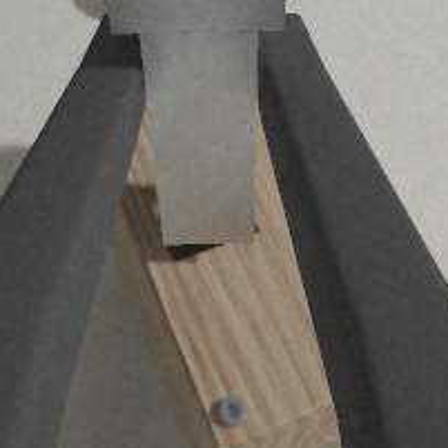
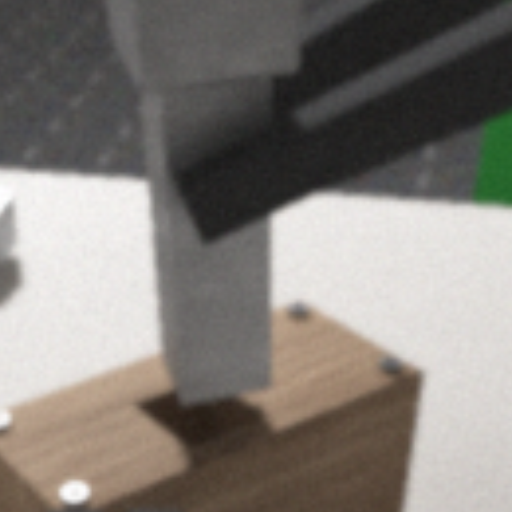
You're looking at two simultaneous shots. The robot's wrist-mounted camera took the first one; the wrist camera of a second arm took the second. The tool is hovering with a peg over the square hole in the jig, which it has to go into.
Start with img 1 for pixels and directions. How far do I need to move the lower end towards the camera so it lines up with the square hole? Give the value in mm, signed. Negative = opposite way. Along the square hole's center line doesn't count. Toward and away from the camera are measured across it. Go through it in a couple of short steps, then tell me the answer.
Img 1: lower end at [208, 206], square hole at [199, 209]
Img 2: lower end at [214, 371], square hole at [199, 410]
Let g be the gap along the axis, d the offset away from img 1's camera, and s the offset to the right in img 1
s ≈ 2.1 mm
In img 1 it looks 0.8 mm out along the axis: 0.52 g + 0.86 d - 0.01 s = 0.8
In img 2 it looks 8.2 mm out along the axis: 0.84 g - 0.13 d + 0.53 s = 8.2
Solving: g = 7.9 mm, d = -3.8 mm
Final answer: -3.8
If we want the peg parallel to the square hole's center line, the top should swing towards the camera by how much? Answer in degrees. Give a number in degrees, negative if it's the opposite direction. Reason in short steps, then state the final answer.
If it were straight, the peg would be seen about 31° from end-on
It's seen about 35° from end-on
Its top leans 35 - 31 = 4° farther from the camera, so its lower end points closer to the camera
Final answer: 4
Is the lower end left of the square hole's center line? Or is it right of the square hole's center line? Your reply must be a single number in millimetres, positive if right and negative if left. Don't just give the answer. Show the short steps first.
Lower end at [208, 206], square hole at [199, 209]
Gap along the axis ≈ 7.9 mm
Pushed straight in, it lands at [208, 224]
Its miss has a component of 8.9 px right
Scale that way ≈ 4.33 px/mm
Offset = 8.9 / 4.33 = 2.1 mm
Final answer: 2.1
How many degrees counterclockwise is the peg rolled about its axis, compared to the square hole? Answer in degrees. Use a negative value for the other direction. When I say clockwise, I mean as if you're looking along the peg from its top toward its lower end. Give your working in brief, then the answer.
Across its lower end, its midline runs from [165, 206] to [252, 205]
Matched to the square hole, that would run from [167, 221] to [248, 192]
So it's rolled about 22° clockwise
Final answer: -22
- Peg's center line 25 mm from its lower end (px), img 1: [205, 135]
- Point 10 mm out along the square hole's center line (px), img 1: [199, 186]
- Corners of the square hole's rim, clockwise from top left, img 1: [144, 189], [222, 163], [256, 230], [175, 260]
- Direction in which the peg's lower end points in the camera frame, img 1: [0.03, 0.71, 0.70]
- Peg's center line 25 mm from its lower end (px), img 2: [210, 267]
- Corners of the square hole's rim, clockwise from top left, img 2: [136, 404], [209, 376], [264, 415], [189, 446]
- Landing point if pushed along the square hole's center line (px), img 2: [214, 402]
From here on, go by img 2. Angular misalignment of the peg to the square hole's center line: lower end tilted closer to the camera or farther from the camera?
Farther
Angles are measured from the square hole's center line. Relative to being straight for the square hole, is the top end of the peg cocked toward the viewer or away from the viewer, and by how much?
Toward the viewer, 3°
